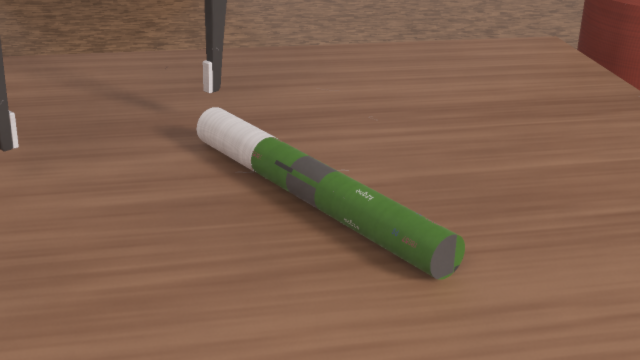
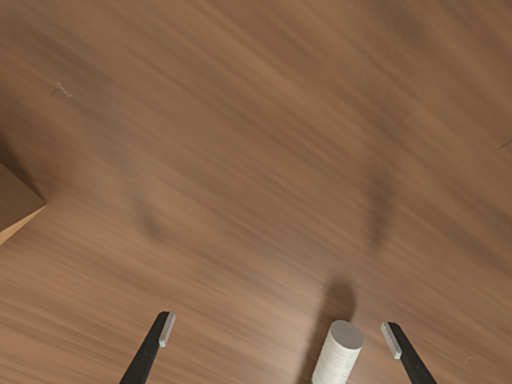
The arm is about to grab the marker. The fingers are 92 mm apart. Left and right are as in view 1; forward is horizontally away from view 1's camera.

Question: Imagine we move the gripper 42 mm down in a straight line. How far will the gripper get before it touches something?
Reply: About 16 mm
